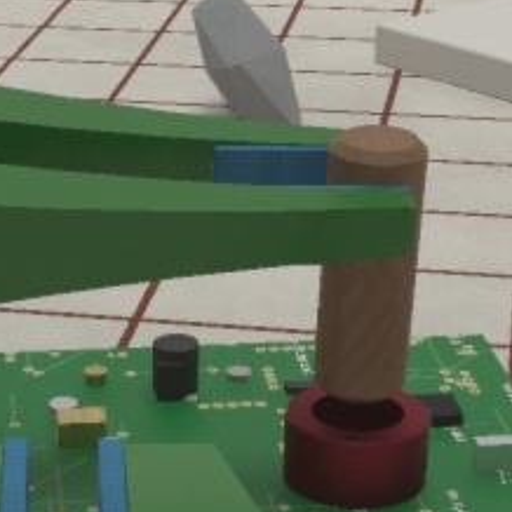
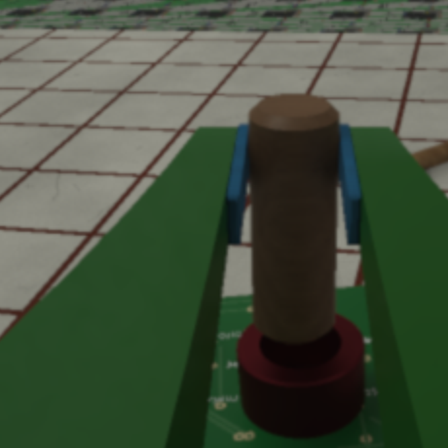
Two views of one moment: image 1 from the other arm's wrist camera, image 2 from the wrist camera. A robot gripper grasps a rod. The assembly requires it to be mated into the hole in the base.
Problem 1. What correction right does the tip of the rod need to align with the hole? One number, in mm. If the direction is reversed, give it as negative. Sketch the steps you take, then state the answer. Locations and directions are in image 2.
Tip at (293, 324), hole at (300, 342)
Gap along the axis ≈ 3.5 mm
Pushed straight in, it lands at (294, 342)
Its miss has a component of 5.5 px left
Scale that way ≈ 6.13 px/mm
Offset = 5.5 / 6.13 = 0.9 mm
=> 0.9
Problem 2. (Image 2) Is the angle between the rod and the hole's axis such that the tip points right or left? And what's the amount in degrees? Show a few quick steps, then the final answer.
Tip at (293, 324)
30 mm back along its center line: (293, 153)
If it were straight, that would be at (285, 154)
The difference has a component of 9.0 px right
At about 6.79 px/mm, that's 9.0 / 6.79 = 1.3 mm
Its rear end leans asin(1.3 / 30) = 2° that way, so its tip points left
=> Left, 2°
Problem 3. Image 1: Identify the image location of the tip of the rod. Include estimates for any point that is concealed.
(358, 386)
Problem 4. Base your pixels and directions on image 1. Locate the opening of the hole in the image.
(357, 411)
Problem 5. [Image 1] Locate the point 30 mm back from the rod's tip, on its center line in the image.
(375, 190)
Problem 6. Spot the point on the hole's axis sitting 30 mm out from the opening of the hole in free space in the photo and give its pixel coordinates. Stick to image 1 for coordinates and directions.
(369, 214)
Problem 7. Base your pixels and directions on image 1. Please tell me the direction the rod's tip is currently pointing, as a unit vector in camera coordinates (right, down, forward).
[0.00, 0.86, 0.51]
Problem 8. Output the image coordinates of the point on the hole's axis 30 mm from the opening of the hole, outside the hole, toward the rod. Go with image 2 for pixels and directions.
(292, 176)
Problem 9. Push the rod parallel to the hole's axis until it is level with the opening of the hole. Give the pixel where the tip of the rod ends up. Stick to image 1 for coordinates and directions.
(357, 408)
